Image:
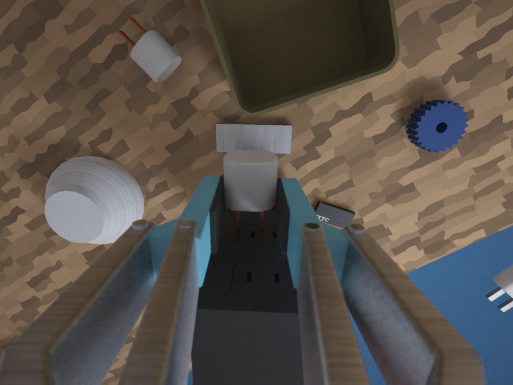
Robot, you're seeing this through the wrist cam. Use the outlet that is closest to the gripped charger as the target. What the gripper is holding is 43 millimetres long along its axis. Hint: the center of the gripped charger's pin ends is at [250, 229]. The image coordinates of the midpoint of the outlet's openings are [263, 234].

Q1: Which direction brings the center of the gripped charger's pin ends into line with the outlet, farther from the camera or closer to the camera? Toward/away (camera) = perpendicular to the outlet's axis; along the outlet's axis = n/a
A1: farther
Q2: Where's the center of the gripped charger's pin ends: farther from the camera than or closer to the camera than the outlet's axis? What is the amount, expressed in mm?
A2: 6 mm closer
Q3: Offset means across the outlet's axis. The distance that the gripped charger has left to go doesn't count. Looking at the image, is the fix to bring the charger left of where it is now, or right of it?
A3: The fix is to bring it right.
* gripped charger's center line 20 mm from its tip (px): [250, 197]
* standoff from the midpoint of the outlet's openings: 6 mm
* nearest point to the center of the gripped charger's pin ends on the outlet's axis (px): [264, 225]
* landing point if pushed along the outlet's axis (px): [249, 239]
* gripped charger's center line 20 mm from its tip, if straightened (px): [250, 196]
